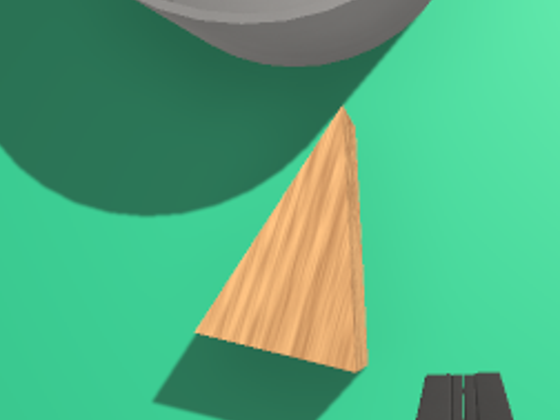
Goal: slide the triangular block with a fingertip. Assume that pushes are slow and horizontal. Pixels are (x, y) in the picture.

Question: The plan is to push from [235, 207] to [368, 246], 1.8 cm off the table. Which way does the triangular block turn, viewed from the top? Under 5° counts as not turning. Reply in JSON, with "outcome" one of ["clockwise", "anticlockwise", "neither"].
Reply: {"outcome": "clockwise"}
